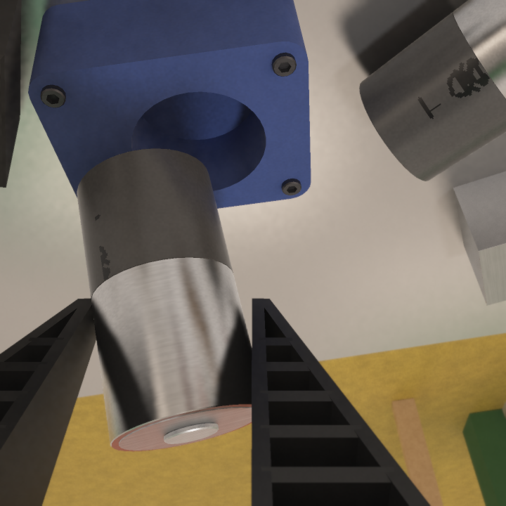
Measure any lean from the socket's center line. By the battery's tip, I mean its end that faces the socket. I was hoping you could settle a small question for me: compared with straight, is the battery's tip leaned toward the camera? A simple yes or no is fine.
Yes
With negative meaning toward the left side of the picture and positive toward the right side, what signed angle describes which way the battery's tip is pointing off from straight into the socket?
-9°
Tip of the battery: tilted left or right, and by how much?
Left by 9°
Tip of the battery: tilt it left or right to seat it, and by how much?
Right by 9°
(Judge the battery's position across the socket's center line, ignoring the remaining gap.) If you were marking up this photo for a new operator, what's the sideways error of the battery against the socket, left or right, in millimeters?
Left, 13.9 mm
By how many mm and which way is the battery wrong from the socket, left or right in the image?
13.9 mm left
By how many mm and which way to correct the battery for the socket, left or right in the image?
13.9 mm right
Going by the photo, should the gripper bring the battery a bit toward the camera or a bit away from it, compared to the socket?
A bit toward the camera, 8.1 mm.
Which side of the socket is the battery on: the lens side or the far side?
the far side
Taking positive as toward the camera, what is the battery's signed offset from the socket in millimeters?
-8.1 mm
